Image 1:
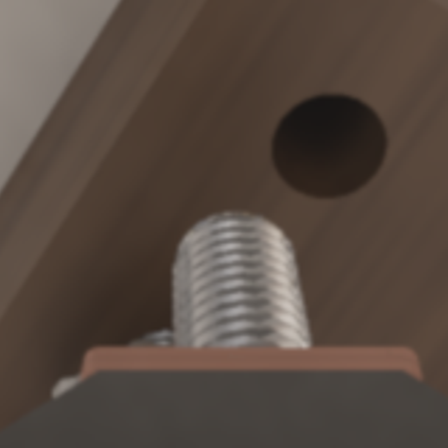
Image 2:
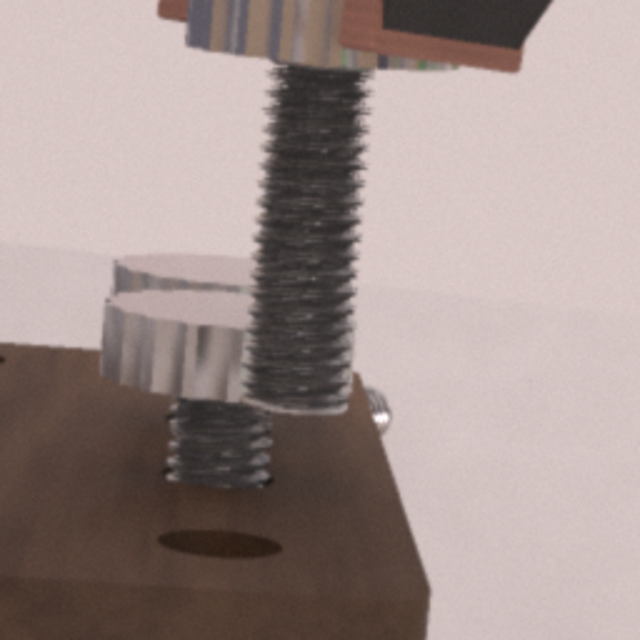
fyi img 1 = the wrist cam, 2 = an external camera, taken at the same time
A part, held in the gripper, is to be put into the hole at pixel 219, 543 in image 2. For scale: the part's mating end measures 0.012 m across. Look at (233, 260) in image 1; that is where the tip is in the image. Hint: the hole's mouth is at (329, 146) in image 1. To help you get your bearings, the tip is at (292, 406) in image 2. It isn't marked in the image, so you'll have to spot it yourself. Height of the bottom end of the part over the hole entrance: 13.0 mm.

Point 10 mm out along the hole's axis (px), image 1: (343, 193)
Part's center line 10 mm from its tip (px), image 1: (240, 324)
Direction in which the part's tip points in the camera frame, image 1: [-0.08, -0.30, 0.95]
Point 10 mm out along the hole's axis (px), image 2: (227, 448)
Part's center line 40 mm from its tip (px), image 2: (324, 31)
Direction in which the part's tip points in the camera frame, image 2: [-0.09, 0.99, 0.12]
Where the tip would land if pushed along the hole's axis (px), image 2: (282, 526)
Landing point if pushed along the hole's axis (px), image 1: (226, 193)
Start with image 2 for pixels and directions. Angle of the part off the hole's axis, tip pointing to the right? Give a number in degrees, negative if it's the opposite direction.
0.0
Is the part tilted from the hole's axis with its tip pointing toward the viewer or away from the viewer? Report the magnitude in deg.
0.0°
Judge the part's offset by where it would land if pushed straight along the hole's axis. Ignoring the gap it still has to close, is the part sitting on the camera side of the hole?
No
